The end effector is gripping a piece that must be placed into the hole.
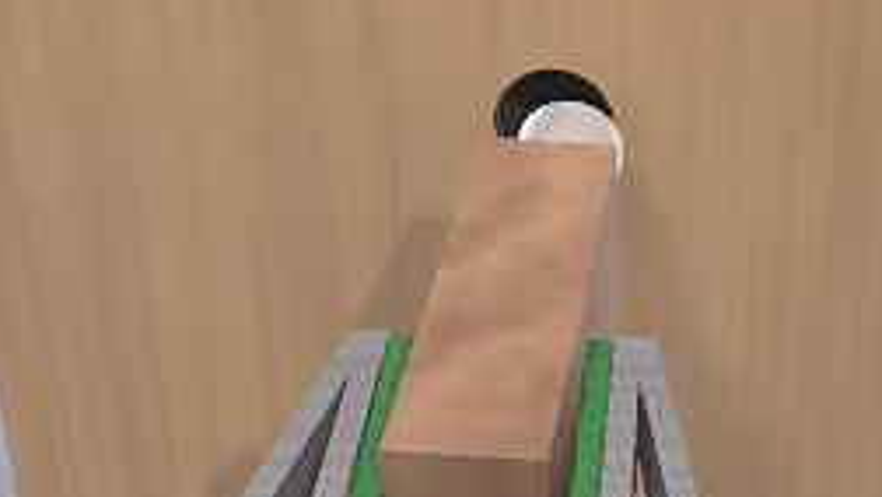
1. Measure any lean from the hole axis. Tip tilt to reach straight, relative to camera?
2° away from the camera.
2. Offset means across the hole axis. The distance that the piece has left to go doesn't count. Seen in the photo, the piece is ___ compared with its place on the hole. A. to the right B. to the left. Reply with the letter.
A
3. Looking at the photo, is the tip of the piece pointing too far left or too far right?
It's pointing too far right.
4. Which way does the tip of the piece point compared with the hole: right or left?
Right
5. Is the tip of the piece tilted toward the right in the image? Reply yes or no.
yes
